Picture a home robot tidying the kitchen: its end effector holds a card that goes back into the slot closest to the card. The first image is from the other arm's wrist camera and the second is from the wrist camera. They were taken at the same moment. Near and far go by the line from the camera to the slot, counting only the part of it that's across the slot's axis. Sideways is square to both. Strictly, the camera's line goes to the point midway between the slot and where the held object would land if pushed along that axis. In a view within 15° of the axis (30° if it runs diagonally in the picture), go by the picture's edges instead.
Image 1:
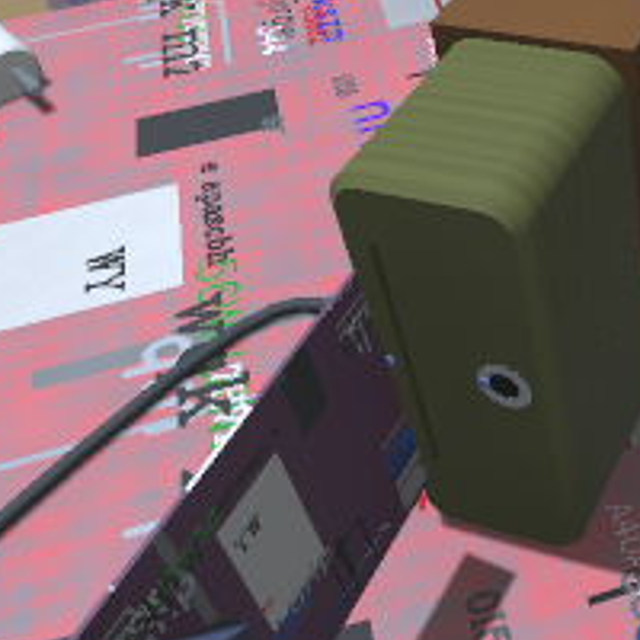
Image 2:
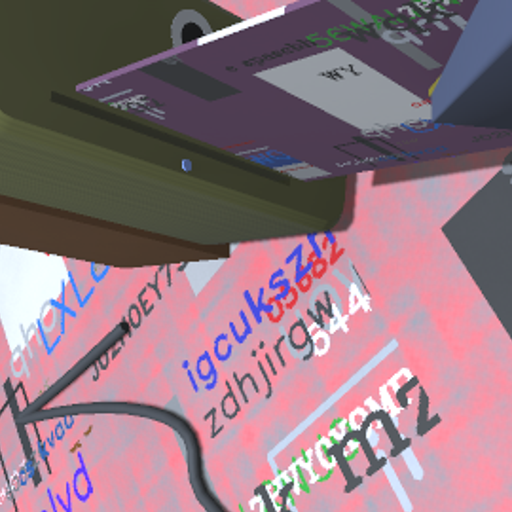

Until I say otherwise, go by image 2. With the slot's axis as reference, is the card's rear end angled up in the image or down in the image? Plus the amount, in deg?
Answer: Down, 1 degree
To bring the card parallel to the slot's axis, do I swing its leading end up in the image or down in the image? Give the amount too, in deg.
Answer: Down, 1 degree
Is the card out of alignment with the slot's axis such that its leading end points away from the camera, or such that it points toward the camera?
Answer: Toward
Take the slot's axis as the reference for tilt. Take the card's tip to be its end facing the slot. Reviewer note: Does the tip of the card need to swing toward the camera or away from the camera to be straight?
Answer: The tip needs to swing 2° away from the camera.
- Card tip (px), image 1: [394, 386]
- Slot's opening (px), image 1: [408, 364]
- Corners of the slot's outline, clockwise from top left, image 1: [368, 247], [377, 248], [441, 462], [433, 460]
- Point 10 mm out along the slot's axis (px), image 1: [379, 405]
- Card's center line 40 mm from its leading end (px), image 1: [264, 580]
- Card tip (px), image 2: [207, 140]
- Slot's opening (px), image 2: [187, 145]
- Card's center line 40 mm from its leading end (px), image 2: [393, 95]
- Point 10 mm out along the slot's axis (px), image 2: [223, 135]
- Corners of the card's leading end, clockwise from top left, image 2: [83, 88], [301, 175], [300, 180], [82, 94]
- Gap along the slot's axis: 5.2 mm
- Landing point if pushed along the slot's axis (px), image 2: [188, 145]
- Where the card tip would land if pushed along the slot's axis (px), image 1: [408, 365]
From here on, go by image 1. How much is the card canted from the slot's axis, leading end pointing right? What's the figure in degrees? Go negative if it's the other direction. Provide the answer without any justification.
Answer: -1
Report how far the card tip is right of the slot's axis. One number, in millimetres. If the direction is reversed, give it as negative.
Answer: 0.2
